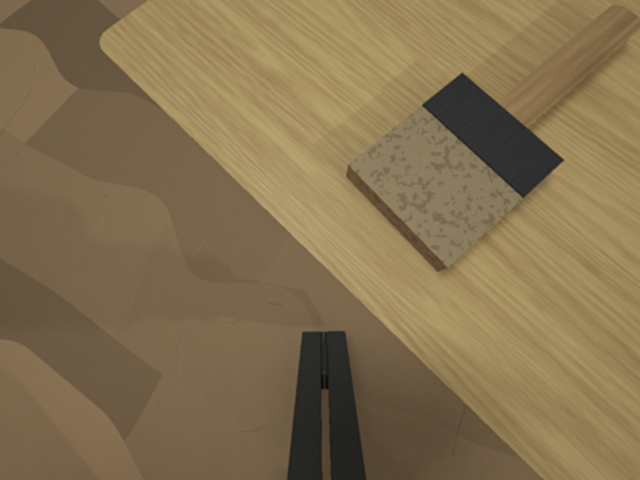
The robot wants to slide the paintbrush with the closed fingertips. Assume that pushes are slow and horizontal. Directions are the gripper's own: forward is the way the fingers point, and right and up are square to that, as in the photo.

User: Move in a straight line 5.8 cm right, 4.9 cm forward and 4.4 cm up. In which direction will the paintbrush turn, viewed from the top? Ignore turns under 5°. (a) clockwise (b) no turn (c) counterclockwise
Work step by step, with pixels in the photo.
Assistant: The push goes from (323, 339) to (453, 179).
In the photo, it goes mostly up.
The center of mass is at (490, 134).
The push's line passes through the center of mass.
Pushing up, through the center of mass, slides it with almost no turn.
Answer: b

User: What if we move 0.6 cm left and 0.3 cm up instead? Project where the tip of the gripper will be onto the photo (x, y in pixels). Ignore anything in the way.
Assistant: (309, 333)

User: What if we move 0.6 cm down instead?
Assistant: (324, 348)
